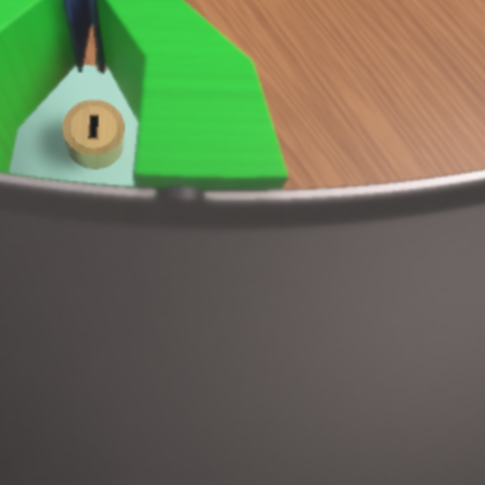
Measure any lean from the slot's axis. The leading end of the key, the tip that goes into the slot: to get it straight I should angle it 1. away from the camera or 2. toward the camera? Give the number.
1
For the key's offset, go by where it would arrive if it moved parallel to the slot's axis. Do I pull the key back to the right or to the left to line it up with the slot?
left
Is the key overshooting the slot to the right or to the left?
right
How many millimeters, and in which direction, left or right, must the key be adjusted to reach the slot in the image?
3 mm, left
